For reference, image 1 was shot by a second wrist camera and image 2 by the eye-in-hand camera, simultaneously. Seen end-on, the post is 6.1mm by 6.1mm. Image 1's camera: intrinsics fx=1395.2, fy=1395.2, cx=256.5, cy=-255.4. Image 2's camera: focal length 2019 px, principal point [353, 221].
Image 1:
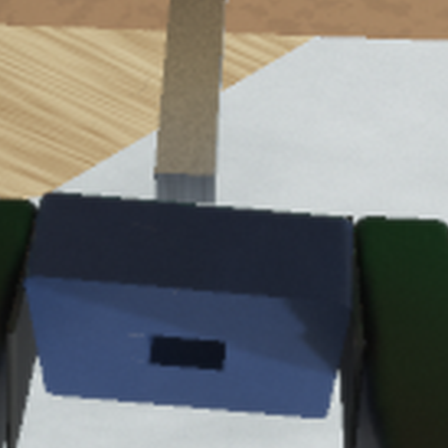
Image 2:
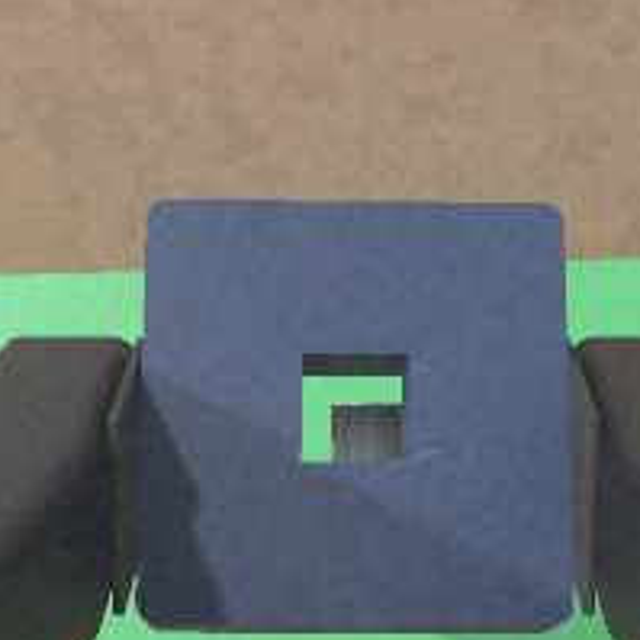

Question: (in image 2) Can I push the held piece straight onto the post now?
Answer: Not yet. Tilt the held piece's back end 2 degrees left, pivoting on its leading end. Move the held piece 1.6 mm right. Then slide it straight on.
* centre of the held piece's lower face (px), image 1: [195, 269]
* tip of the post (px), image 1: [184, 188]
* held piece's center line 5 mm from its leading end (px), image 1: [190, 320]
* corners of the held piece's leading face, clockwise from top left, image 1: [39, 188], [354, 215], [329, 339], [58, 315]
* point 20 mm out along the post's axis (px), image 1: [169, 392]
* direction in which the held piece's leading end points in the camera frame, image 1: [0.07, -0.71, 0.70]
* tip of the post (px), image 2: [373, 444]
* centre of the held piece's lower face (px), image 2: [351, 426]
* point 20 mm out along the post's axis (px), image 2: [375, 398]
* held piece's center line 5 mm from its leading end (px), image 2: [354, 415]
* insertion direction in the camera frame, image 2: [0.00, 0.26, 0.97]
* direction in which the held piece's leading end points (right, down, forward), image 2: [-0.04, 0.26, 0.97]
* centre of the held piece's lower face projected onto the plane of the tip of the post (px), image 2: [351, 444]
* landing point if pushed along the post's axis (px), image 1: [200, 189]
